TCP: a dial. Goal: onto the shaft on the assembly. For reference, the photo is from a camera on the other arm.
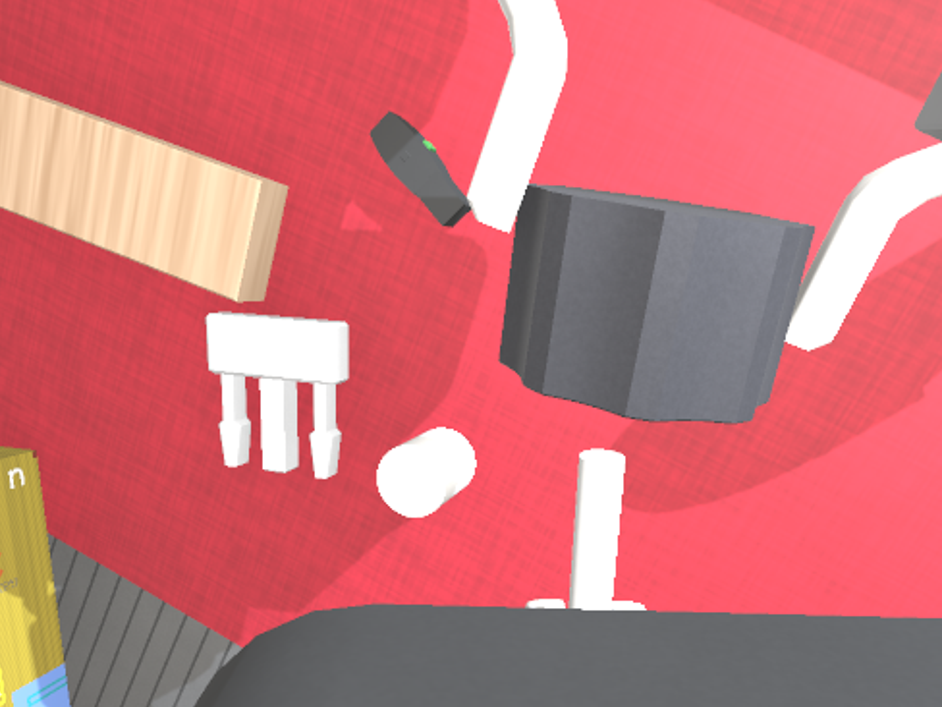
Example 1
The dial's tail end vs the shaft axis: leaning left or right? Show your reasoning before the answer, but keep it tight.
Leading end at (631, 379)
20 mm back along its center line: (662, 223)
If it were straight, that would be at (646, 221)
The difference has a component of 16.1 px right
At about 8.17 px/mm, that's 16.1 / 8.17 = 2.0 mm
Its tail end leans asin(2.0 / 20) = 6° that way, so its leading end points left
Answer: right

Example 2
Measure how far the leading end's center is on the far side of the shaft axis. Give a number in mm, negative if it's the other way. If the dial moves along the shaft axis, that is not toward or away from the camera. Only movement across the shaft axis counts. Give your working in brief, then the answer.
Leading end at (631, 379), shaft at (602, 456)
Gap along the axis ≈ 11.3 mm
Pushed straight on, it lands at (624, 460)
Its miss has a component of 2.0 px closer to the camera
Scale that way ≈ 2.29 px/mm
Offset = 2.0 / 2.29 = 0.9 mm
Answer: -0.9

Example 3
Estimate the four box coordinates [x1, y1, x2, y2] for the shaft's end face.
[579, 449, 625, 464]

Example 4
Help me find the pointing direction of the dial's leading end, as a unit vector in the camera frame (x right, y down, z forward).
[-0.13, 0.91, 0.39]

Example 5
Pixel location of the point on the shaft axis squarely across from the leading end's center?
(608, 376)

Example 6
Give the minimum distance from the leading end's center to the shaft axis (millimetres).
3.2
